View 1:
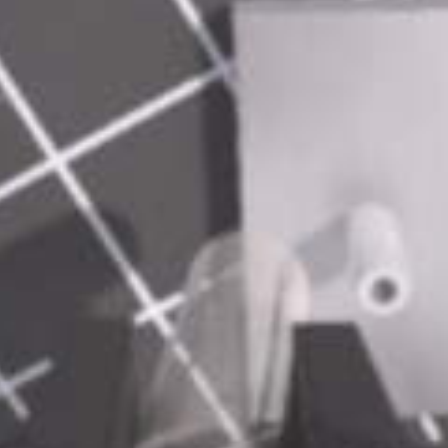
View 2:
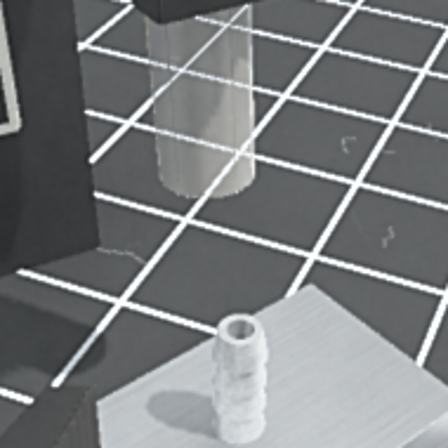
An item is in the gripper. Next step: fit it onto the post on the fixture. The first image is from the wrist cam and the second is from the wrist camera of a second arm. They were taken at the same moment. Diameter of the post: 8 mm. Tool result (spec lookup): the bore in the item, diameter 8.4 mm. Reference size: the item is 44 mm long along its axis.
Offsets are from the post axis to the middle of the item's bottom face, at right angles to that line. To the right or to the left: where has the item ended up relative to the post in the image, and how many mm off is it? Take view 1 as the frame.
To the left, 15.9 mm

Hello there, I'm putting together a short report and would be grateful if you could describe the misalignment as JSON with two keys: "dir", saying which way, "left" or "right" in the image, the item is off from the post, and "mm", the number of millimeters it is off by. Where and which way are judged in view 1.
{"dir": "left", "mm": 15.9}

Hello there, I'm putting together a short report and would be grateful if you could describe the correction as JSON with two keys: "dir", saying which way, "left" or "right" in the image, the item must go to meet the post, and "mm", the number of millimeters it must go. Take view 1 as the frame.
{"dir": "right", "mm": 15.9}

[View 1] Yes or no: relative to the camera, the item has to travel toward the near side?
No

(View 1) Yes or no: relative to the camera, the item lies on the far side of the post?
No

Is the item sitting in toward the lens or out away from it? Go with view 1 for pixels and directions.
in

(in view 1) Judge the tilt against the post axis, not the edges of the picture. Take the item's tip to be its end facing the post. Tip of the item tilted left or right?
Right

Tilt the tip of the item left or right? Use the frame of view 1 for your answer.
Left

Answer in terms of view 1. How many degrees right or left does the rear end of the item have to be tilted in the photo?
6° right.

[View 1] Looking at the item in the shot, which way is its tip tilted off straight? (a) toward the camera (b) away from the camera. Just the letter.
b

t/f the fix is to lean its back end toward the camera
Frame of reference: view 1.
false

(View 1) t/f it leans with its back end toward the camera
true
